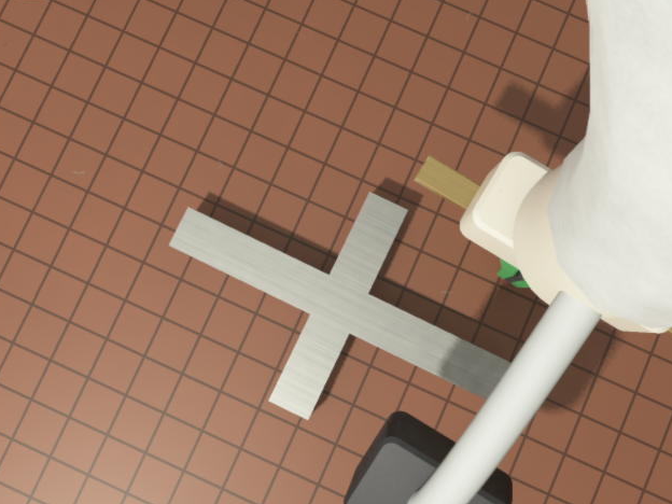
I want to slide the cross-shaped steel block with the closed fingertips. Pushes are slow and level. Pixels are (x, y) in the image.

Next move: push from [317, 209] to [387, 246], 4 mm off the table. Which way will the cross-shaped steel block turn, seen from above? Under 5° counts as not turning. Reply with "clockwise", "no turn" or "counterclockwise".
clockwise
